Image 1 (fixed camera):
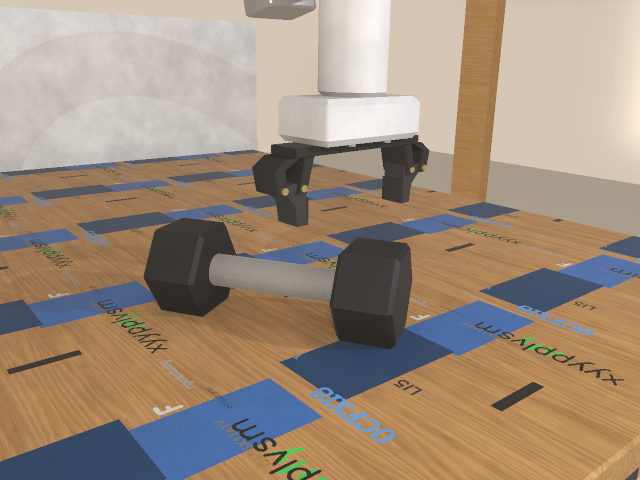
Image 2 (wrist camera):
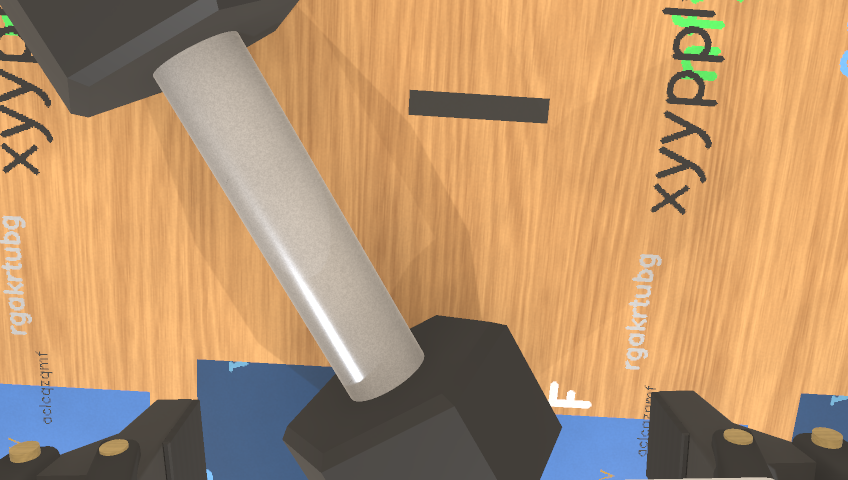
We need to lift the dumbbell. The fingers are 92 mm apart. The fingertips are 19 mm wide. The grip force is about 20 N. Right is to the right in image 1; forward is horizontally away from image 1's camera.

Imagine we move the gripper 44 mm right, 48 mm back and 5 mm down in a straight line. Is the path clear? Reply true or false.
true
